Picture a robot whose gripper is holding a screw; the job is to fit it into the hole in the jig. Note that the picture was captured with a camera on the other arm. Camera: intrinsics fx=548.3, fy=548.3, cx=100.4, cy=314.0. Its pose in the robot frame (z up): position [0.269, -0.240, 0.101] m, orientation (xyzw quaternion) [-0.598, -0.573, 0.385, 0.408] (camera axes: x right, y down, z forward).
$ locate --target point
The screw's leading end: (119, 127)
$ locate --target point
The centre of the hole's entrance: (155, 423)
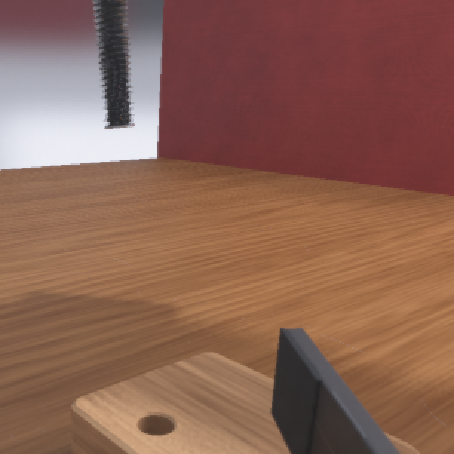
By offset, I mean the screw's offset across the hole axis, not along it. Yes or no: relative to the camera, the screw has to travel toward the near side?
Yes
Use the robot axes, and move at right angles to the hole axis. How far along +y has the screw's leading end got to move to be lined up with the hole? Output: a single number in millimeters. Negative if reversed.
8.5
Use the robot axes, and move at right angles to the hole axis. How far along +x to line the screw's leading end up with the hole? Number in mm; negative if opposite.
24.0
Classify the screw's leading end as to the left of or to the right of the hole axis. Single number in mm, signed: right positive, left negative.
-11.4
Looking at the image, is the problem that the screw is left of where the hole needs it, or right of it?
It's left of it.
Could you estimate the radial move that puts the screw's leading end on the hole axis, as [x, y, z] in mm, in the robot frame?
[24.0, 8.5, 0.0]
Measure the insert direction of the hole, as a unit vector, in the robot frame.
[0.00, 0.00, -1.00]
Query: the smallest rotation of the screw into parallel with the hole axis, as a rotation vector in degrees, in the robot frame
[-6, 2, 0]
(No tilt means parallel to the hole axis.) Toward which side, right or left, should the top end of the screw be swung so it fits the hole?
right
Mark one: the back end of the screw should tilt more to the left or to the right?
right
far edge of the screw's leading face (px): (120, 127)
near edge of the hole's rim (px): (155, 434)
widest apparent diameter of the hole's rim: 37 px
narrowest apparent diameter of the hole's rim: 20 px
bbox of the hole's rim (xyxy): [136, 413, 174, 434]
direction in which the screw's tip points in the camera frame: [0.10, 0.94, 0.34]
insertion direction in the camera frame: [-0.01, 0.93, 0.37]
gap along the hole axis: 69.5 mm
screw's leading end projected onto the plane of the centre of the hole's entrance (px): (115, 378)
